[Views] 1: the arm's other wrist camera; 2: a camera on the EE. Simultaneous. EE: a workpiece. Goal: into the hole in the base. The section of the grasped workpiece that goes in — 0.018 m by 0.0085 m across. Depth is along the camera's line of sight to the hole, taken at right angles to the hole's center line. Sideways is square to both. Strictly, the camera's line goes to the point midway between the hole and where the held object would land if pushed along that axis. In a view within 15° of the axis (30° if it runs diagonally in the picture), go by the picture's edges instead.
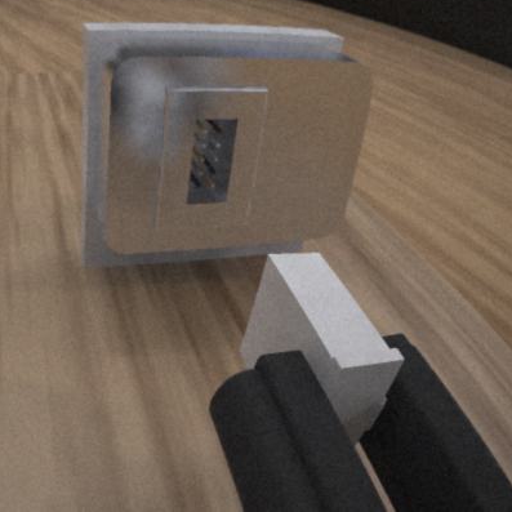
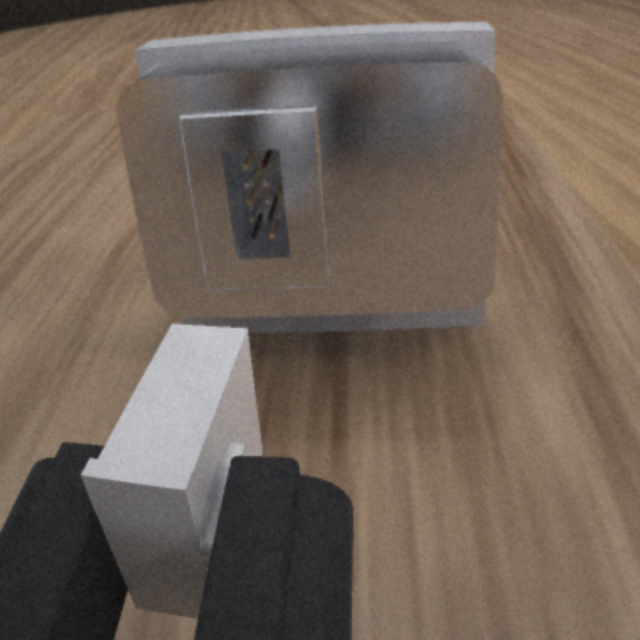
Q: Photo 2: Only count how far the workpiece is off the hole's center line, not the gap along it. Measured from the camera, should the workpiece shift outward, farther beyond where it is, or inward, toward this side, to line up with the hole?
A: Inward
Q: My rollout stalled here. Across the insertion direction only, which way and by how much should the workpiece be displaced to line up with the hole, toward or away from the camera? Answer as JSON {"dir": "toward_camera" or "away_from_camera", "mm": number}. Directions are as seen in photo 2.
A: {"dir": "toward_camera", "mm": 6}
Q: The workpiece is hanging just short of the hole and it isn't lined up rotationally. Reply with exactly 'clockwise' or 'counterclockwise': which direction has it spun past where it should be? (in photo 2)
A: clockwise
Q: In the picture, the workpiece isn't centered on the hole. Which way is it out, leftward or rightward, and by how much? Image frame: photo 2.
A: Rightward, 3 mm
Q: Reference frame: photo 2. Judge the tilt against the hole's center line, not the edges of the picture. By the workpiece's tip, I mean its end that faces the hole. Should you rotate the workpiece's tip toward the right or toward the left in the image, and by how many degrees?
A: Toward the left, 4°
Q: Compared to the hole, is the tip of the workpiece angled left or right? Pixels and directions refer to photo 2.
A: Right.
